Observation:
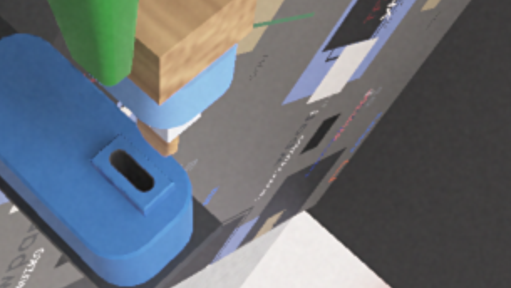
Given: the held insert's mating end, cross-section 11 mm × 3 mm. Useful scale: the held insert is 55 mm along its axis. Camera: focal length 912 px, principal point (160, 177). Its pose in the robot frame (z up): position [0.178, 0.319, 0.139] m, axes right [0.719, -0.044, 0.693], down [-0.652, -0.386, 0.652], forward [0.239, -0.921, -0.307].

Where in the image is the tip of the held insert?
(156, 145)

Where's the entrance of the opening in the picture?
(131, 170)

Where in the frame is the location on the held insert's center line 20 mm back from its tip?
(156, 93)

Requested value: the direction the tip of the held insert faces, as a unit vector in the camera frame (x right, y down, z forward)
[0.00, 0.46, 0.89]

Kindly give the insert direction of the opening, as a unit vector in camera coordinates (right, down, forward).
[0.05, 0.38, 0.92]

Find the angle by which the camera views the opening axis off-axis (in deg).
23

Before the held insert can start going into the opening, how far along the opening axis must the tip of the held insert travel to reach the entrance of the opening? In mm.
8.1 mm

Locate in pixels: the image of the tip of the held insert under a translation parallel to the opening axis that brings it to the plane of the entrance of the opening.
(158, 160)

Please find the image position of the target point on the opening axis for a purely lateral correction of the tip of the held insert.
(128, 155)

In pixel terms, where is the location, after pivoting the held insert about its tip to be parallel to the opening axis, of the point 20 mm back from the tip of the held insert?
(151, 101)

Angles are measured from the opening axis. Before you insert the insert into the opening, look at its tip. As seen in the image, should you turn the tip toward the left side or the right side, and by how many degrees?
The right side, 4 degrees

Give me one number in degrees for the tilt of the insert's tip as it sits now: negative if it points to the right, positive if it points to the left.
+4°

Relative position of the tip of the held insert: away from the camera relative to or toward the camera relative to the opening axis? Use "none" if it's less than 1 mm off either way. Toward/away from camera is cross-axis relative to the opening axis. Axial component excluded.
Away

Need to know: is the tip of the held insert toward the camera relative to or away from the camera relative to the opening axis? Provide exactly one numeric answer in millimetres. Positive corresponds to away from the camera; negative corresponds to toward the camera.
1.3

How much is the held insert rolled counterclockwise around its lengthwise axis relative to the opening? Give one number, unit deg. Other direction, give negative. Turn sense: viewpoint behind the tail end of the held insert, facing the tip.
0

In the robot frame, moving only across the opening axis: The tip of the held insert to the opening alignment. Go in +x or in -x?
-x

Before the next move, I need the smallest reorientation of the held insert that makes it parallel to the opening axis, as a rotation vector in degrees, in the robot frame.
[2, 0, 6]

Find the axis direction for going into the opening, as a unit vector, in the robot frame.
[0.01, -1.00, 0.00]

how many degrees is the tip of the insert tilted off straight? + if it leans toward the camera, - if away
+5°

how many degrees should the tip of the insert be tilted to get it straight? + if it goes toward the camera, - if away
-5°

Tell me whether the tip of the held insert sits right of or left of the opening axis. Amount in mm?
6.2 mm right

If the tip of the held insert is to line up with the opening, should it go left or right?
Left

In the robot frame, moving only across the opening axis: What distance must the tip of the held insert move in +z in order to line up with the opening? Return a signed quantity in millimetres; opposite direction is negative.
-2.5

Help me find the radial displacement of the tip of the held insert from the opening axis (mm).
6.3
